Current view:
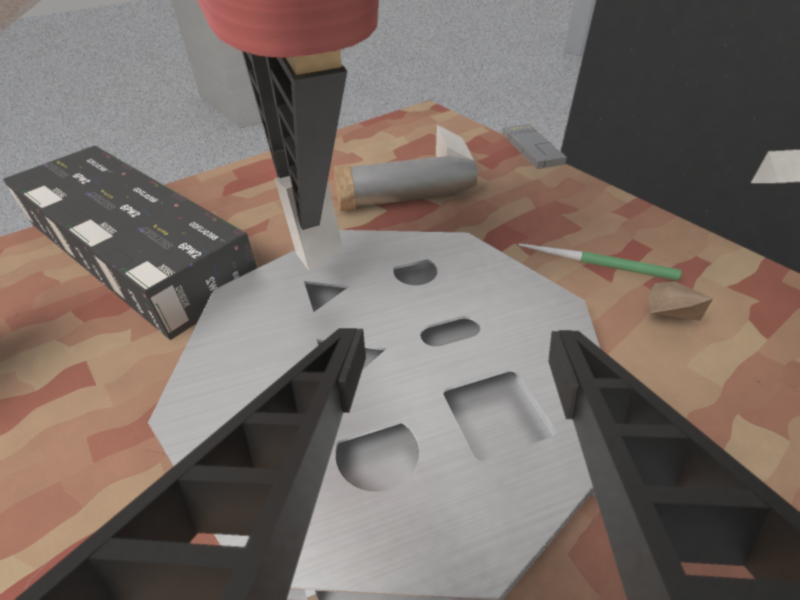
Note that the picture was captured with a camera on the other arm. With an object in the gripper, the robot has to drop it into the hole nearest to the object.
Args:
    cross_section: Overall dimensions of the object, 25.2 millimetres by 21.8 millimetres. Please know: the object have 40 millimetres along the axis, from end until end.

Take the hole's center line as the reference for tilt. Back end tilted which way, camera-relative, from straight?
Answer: Away from the camera.

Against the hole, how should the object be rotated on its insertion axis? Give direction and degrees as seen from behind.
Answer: Clockwise 6°

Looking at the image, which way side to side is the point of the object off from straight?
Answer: Right

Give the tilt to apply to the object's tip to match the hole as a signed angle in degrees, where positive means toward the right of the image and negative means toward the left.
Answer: -5°

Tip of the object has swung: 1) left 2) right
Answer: 2
